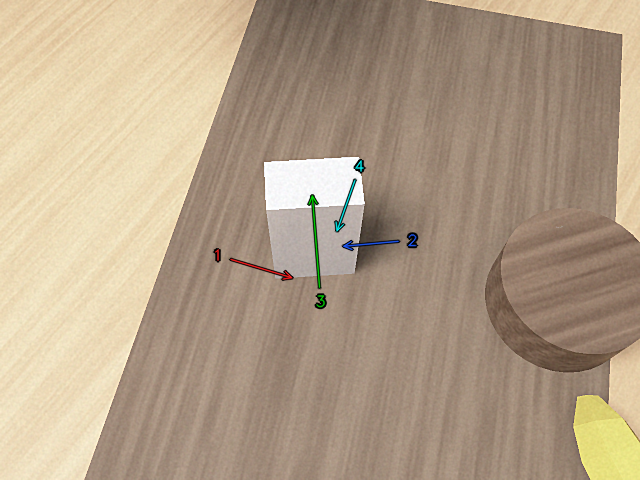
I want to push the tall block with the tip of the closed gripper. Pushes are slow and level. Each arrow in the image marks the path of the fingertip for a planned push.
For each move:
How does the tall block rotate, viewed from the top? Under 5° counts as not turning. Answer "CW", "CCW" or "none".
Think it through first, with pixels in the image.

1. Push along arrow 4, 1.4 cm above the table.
Center of mass: (313, 223)
Path: (355, 180) to (337, 230)
Looking along the push, its line passes 0.8 cm left of the center of mass.
Pushing on the left turns it clockwise.
Answer: CW
